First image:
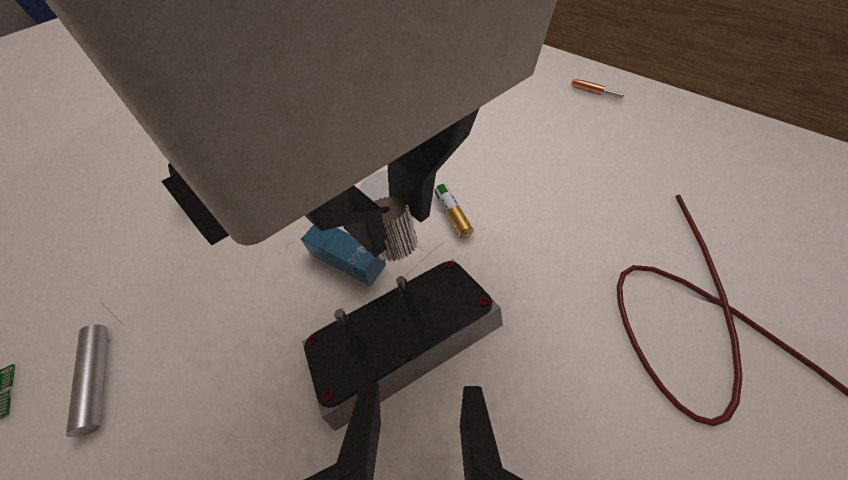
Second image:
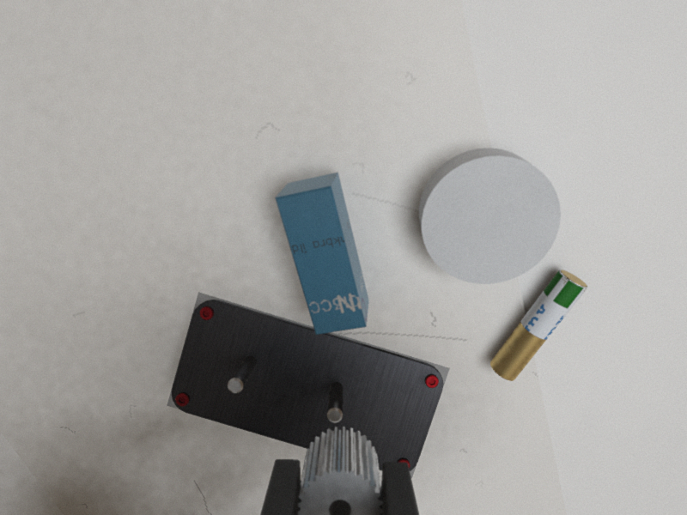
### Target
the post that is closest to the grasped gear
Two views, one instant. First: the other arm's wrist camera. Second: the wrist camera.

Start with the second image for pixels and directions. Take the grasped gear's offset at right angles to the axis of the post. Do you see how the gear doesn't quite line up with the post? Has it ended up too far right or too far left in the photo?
It's ended up too far right.
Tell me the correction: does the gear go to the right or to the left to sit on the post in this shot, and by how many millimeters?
To the left, 2.6 millimeters
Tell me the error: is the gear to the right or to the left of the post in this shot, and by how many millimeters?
To the right, 2.6 millimeters
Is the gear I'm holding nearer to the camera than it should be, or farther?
It's farther than it should be.
